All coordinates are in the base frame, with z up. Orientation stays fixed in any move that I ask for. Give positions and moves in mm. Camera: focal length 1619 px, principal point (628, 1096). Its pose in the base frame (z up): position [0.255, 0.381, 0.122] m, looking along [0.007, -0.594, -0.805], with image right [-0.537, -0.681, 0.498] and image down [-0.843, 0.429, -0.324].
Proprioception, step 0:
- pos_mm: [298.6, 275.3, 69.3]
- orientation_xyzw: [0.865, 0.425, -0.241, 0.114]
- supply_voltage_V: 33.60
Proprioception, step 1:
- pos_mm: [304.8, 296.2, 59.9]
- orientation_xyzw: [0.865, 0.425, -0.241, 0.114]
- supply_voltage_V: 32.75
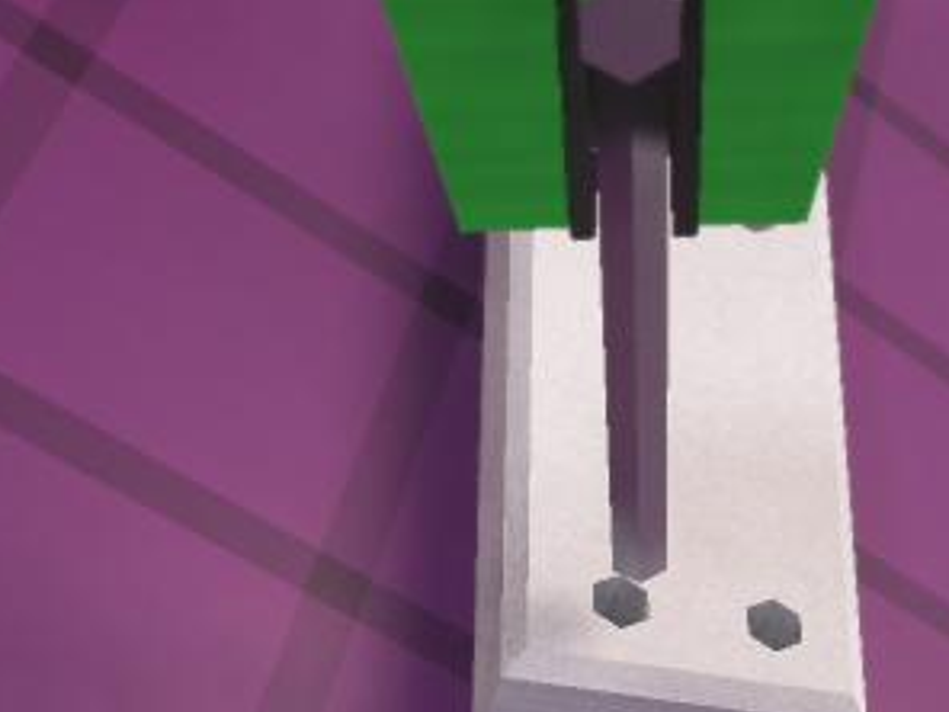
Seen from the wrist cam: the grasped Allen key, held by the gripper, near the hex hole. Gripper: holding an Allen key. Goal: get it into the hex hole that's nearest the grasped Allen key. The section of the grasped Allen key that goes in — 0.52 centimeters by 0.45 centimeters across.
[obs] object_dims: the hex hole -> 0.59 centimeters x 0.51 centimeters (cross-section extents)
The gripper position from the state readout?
[304.8, 296.2, 59.9]
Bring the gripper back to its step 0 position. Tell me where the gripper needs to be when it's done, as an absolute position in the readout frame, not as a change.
[298.6, 275.3, 69.3]
